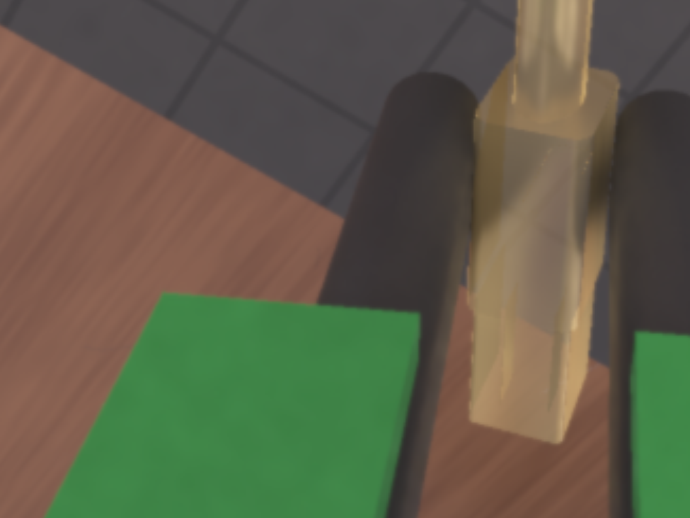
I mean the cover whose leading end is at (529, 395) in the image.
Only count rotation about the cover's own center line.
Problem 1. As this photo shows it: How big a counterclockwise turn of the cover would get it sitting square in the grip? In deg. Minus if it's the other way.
+13
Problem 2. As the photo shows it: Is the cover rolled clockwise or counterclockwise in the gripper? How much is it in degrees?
clockwise, 13 degrees
